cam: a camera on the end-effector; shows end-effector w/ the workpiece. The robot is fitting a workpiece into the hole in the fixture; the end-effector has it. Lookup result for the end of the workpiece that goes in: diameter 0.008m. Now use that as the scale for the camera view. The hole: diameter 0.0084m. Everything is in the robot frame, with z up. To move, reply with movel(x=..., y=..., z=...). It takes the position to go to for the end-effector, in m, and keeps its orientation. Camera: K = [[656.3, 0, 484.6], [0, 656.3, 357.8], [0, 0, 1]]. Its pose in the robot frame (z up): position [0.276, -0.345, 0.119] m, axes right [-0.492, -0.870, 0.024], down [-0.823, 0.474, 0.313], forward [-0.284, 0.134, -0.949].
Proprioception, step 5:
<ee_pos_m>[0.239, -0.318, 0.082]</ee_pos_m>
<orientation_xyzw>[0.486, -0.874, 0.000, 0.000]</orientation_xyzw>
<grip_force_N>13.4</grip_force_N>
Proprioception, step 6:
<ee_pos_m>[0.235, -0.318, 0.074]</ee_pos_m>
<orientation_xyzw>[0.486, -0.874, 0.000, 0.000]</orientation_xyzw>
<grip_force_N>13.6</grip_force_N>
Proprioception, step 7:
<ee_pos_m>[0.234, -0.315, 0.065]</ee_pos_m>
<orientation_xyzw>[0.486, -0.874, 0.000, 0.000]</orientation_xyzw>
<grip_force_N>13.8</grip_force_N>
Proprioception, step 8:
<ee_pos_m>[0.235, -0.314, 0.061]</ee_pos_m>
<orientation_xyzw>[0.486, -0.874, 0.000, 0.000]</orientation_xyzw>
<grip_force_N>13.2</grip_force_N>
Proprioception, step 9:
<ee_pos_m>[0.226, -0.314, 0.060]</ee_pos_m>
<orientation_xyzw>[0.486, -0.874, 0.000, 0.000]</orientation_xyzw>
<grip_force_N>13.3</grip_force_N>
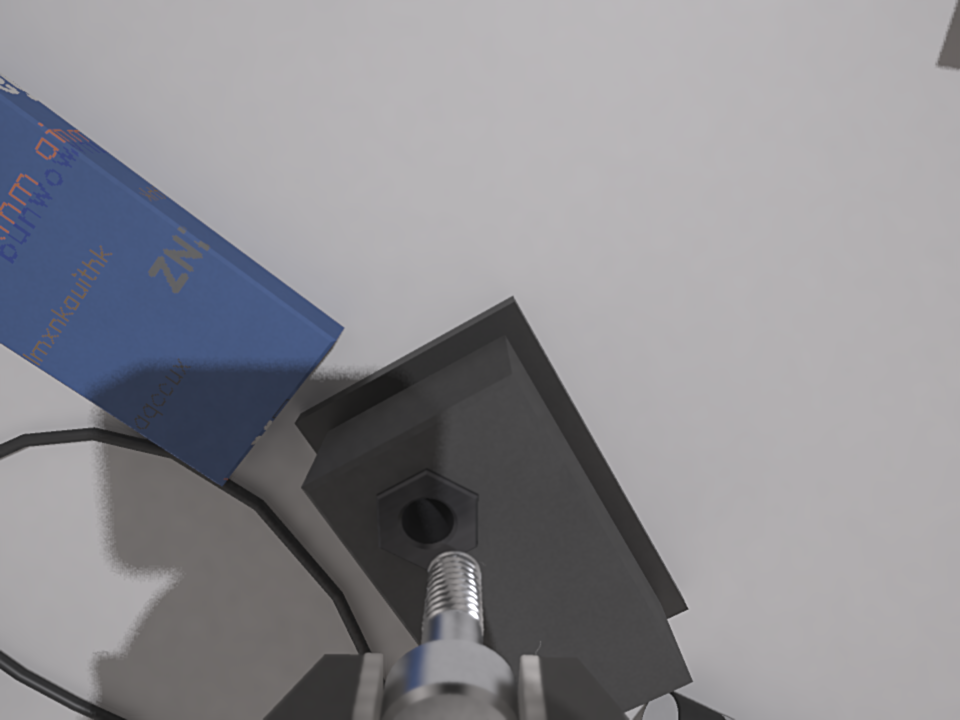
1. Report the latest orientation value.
[0.486, -0.874, 0.000, 0.000]
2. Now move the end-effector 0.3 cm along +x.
movel(x=0.229, y=-0.314, z=0.060)
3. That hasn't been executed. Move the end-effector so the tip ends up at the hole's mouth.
movel(x=0.231, y=-0.312, z=0.051)
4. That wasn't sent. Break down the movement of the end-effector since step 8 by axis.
[-0.009, 0.000, -0.001]
